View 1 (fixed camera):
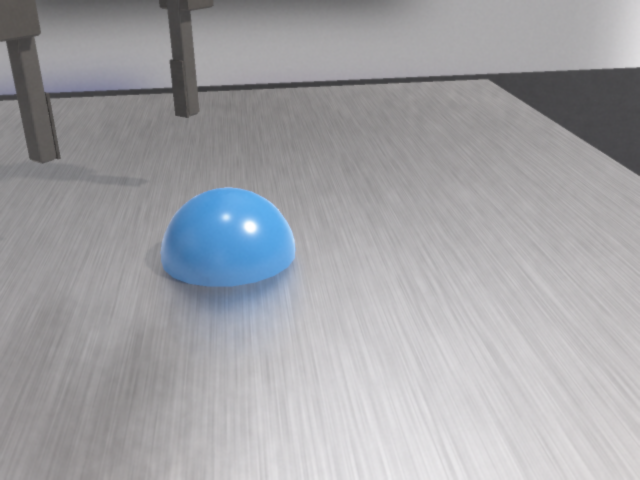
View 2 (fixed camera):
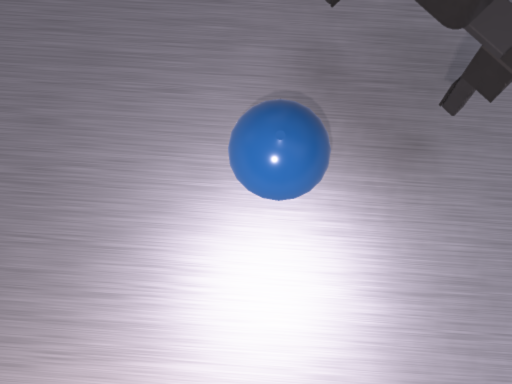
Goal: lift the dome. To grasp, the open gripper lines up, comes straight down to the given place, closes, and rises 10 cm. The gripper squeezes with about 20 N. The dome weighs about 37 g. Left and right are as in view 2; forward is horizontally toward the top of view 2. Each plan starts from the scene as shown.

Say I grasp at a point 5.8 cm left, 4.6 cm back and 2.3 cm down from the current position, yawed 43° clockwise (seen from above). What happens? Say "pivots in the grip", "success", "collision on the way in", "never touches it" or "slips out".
slips out

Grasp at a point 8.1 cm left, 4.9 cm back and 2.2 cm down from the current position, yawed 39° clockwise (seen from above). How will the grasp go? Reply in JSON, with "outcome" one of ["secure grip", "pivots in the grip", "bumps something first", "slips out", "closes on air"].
{"outcome": "slips out"}

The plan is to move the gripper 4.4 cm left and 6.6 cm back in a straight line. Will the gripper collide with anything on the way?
No

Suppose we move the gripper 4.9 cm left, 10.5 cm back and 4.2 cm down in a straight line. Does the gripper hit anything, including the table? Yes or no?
Yes

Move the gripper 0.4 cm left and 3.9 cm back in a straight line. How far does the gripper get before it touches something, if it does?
All the way
